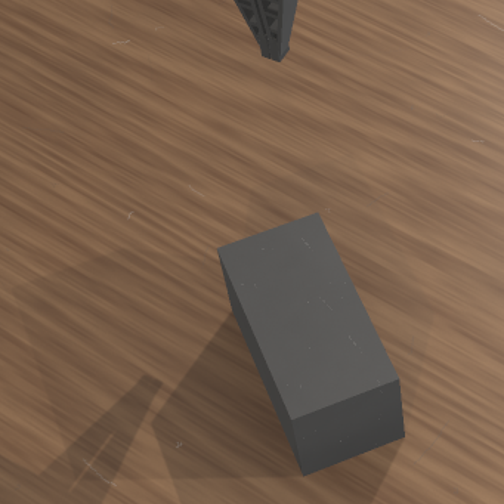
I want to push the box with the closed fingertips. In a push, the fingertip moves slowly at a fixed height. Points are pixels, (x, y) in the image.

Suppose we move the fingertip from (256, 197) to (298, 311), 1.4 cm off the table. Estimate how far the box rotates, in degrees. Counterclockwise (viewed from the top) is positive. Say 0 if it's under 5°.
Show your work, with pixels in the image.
In the image, it goes mostly down.
The center of mass is at (310, 342). Projected to the push's height, it's at (313, 355).
The push's line passes through the center of mass.
Pushing down, through the center of mass, slides it with almost no turn.
Answer: 0
